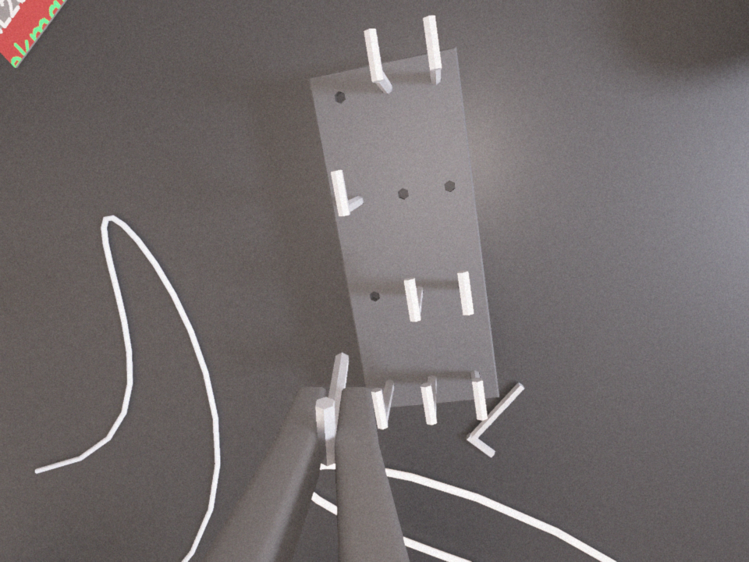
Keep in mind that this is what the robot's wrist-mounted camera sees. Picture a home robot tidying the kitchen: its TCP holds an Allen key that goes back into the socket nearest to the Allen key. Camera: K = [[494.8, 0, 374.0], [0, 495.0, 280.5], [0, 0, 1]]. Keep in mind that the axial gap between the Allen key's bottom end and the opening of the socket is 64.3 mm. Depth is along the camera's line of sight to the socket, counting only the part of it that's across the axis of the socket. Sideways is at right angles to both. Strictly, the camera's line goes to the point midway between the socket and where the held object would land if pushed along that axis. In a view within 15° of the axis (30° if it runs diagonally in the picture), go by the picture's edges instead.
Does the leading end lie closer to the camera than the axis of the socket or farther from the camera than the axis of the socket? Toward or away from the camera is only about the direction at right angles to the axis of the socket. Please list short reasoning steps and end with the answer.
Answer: Leading end at [342, 358], socket at [374, 296]
Gap along the axis ≈ 64.3 mm
Pushed straight in, it lands at [373, 292]
Its miss has a component of 2.9 px closer to the camera
Scale that way ≈ 2.5 px/mm
Offset = 2.9 / 2.5 = 1.2 mm
So: closer
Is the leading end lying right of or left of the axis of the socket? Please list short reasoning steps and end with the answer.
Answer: Leading end at [342, 358], socket at [374, 296]
Gap along the axis ≈ 64.3 mm
Pushed straight in, it lands at [373, 292]
Its miss has a component of 2.7 px left
Scale that way ≈ 2.61 px/mm
Offset = 2.7 / 2.61 = 1.0 mm
So: left
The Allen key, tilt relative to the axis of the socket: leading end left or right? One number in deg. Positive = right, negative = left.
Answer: -9
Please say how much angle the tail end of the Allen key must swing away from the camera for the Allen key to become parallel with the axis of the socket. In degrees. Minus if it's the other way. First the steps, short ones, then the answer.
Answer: Leading end at [342, 358]
30 mm back along its center line: [329, 439]
If it were straight, that would be at [314, 417]
The difference has a component of 15.2 px farther from the camera
At about 4.38 px/mm, that's 15.2 / 4.38 = 3.5 mm
Its tail end leans asin(3.5 / 30) = 7° that way, so its leading end points closer to the camera
So: -7
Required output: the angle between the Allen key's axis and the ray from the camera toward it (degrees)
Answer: 33
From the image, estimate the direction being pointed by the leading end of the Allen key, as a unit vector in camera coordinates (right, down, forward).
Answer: [0.02, -0.40, 0.91]
